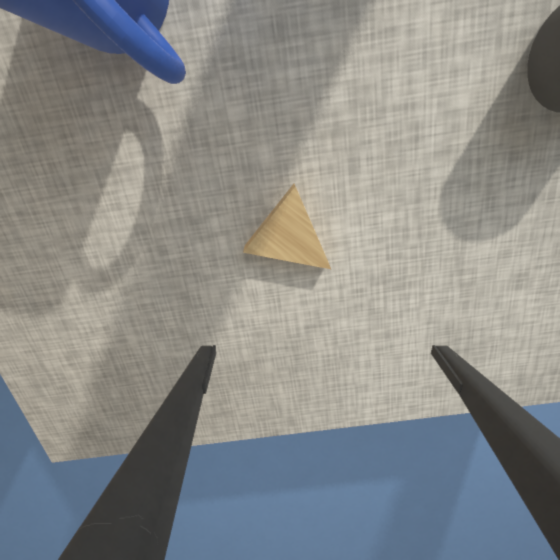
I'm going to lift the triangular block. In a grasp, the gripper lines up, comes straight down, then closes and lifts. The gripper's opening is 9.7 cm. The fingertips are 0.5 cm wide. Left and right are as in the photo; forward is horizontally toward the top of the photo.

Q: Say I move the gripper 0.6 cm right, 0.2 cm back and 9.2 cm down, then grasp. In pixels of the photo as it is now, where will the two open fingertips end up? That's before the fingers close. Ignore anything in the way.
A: [245, 273] and [385, 274]

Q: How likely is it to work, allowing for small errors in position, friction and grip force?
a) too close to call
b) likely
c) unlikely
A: c
